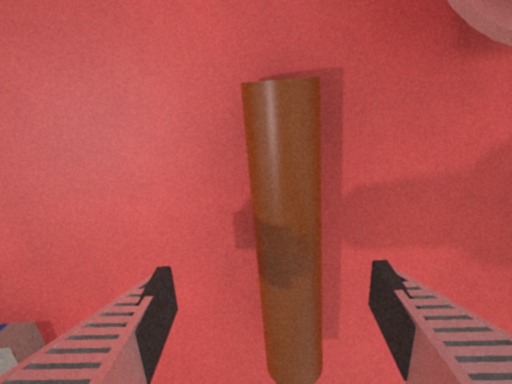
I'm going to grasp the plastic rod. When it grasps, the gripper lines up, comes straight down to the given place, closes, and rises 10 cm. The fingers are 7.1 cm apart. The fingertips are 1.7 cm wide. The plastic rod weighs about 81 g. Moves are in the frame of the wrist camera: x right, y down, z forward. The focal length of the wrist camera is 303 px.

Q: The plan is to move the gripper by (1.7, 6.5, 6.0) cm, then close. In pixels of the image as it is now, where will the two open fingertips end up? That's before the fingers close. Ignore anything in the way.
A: (233, 368) and (359, 366)

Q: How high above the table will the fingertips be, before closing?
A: 0.5 cm

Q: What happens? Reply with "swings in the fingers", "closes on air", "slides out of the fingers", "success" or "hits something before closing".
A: closes on air

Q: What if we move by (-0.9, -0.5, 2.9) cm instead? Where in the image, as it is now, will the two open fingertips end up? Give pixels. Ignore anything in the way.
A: (173, 257) and (326, 253)

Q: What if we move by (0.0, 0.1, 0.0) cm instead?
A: (175, 291) and (369, 286)

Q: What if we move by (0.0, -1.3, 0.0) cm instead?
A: (175, 253) and (369, 247)

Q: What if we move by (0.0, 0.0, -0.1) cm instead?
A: (174, 289) and (370, 283)
